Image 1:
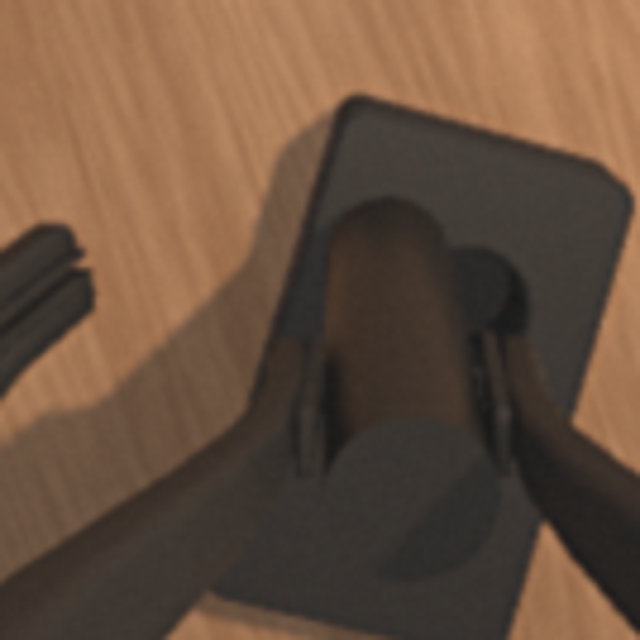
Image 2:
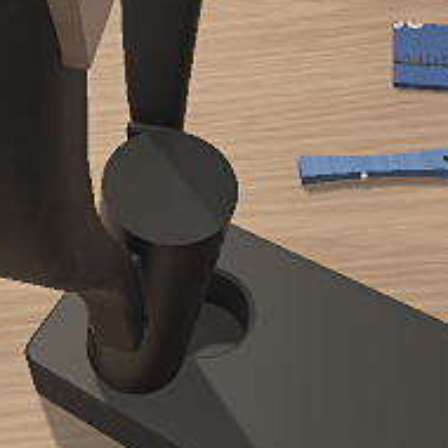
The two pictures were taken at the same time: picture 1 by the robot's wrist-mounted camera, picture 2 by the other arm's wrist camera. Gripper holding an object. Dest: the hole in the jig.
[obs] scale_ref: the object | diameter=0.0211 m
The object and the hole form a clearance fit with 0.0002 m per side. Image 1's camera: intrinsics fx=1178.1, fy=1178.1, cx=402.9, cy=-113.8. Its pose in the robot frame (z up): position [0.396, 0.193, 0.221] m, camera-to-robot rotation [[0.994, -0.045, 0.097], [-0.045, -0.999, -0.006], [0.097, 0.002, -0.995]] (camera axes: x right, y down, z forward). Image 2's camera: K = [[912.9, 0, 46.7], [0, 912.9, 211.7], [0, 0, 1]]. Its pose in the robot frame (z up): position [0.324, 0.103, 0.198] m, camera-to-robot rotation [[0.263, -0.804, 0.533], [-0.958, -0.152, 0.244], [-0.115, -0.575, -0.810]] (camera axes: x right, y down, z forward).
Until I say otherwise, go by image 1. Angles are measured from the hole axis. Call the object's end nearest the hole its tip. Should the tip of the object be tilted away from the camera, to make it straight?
Yes
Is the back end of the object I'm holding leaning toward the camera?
No.
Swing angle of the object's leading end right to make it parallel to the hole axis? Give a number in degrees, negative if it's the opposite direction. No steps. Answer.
-5
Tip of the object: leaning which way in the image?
Right
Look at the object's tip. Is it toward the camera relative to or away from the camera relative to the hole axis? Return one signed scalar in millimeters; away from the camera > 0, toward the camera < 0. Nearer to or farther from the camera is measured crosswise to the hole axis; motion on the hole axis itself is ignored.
-15.3
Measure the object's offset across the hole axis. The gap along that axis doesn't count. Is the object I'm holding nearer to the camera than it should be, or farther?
It's nearer than it should be.
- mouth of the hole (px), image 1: (466, 311)
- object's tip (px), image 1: (387, 255)
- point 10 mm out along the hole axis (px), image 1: (475, 333)
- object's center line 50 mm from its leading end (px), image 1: (404, 426)
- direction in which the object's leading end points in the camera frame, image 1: [-0.06, -0.13, 0.99]
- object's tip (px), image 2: (135, 347)
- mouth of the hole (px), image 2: (201, 310)
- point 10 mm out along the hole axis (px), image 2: (202, 287)
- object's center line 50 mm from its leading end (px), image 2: (159, 232)
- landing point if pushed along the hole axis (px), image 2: (135, 354)
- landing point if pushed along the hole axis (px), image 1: (385, 249)
